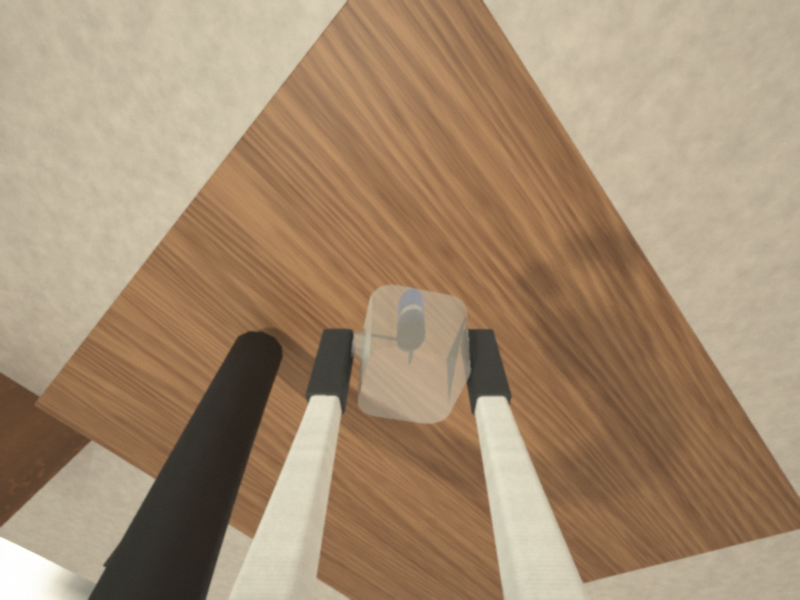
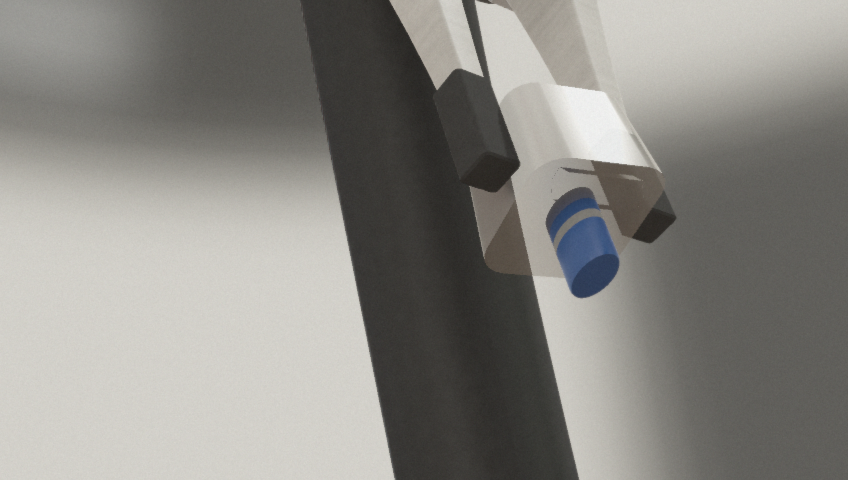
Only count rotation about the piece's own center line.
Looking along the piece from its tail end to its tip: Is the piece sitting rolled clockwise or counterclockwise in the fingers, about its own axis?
clockwise
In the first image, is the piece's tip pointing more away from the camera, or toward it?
away
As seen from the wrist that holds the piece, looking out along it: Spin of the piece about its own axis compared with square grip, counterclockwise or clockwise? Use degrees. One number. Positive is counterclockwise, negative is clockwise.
-13.4
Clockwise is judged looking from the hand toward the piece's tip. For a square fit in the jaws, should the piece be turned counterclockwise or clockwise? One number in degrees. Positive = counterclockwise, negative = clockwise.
13.4
